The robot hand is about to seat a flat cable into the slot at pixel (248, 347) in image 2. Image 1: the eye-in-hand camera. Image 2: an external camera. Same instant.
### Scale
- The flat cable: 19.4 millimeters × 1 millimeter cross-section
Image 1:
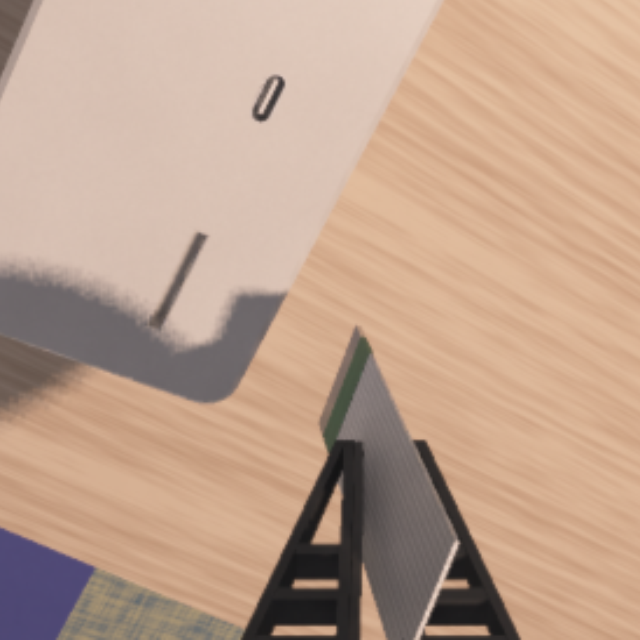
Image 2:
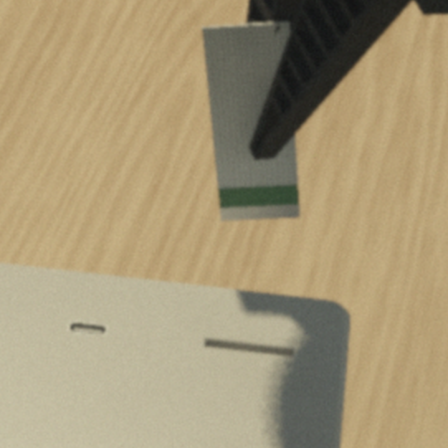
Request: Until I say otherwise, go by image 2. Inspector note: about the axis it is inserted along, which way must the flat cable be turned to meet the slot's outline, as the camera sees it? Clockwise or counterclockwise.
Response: clockwise
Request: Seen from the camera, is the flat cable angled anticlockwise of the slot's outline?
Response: Yes
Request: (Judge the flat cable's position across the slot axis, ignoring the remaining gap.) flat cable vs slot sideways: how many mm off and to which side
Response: 0.7 mm, right
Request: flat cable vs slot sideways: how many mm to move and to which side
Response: 0.7 mm, left
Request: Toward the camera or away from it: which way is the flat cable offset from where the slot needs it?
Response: Away
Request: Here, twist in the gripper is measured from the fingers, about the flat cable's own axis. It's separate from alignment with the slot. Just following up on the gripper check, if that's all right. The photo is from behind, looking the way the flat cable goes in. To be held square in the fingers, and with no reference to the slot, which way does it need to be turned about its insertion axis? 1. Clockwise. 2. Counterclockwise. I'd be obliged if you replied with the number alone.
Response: 2
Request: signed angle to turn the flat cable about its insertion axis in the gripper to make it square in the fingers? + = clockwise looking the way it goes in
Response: -21°
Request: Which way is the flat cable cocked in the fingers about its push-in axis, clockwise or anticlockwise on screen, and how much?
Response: clockwise, 21°
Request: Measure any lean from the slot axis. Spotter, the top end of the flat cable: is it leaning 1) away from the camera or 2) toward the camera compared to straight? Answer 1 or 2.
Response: 1
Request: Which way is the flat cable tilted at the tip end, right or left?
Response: Right
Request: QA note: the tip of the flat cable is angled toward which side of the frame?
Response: Right
